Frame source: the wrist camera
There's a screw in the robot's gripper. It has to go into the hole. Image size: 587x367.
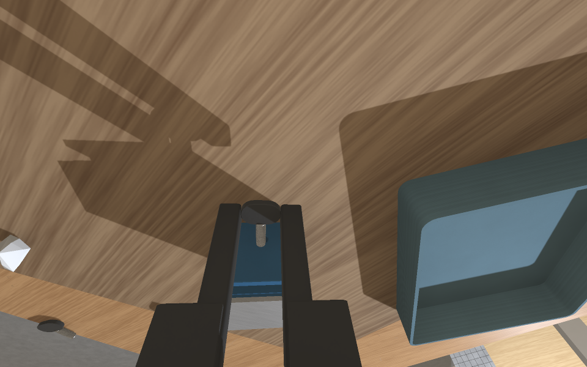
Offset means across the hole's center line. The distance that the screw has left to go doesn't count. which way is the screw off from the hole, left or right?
left
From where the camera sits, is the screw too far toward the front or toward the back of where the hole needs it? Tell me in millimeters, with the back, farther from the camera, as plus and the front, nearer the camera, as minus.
-10 mm
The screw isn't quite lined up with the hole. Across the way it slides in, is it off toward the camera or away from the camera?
toward
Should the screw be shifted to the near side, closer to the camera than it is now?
No
